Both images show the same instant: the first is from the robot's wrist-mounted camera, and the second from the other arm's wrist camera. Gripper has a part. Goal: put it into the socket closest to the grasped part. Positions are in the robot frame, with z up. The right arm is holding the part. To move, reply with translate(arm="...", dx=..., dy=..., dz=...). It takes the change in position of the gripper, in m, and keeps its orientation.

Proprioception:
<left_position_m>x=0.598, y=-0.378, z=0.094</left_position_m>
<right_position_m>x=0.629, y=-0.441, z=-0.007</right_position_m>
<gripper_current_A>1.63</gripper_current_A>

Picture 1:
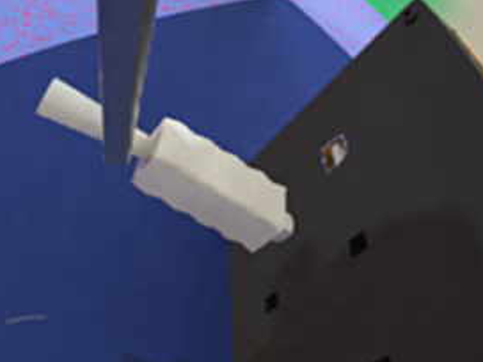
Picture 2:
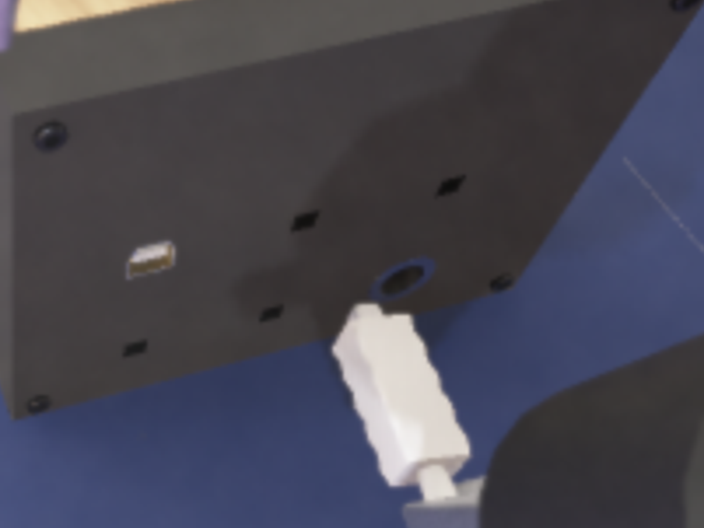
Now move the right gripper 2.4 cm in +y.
translate(arm="right", dx=0.000, dy=0.024, dz=0.000)
